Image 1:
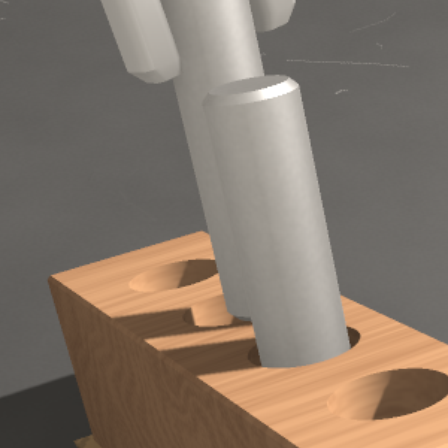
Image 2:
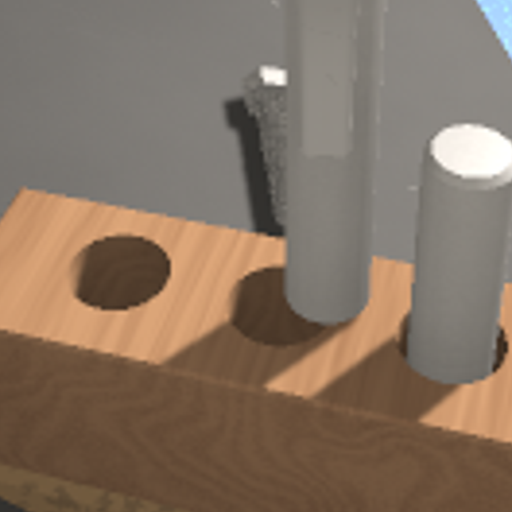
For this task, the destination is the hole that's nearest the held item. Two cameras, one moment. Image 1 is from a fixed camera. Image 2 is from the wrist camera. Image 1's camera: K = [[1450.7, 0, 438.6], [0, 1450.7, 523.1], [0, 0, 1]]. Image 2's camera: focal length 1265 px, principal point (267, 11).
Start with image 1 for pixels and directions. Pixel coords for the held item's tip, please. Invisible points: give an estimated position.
(269, 308)

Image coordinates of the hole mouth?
(233, 307)

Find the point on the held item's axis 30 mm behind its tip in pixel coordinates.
(220, 85)

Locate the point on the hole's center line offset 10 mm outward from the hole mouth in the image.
(217, 237)

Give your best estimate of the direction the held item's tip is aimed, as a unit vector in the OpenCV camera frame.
[0.16, 0.88, 0.45]

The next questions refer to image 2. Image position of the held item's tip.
(327, 296)

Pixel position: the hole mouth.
(280, 304)

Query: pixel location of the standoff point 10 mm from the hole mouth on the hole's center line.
(279, 251)

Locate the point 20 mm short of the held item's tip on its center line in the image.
(330, 186)

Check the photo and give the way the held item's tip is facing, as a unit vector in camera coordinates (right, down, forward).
[0.01, 0.83, 0.56]

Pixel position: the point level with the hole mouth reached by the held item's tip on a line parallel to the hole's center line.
(327, 297)

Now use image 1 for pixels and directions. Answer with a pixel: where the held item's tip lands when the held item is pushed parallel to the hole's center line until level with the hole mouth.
(270, 309)

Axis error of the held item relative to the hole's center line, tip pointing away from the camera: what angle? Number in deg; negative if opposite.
0

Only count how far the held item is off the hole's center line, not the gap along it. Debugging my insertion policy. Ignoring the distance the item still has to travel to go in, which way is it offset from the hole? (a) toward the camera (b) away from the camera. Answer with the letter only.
a

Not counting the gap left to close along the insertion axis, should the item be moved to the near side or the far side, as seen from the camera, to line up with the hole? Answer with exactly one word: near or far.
far

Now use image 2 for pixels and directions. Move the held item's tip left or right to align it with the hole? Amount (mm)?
Left, 6.4 mm
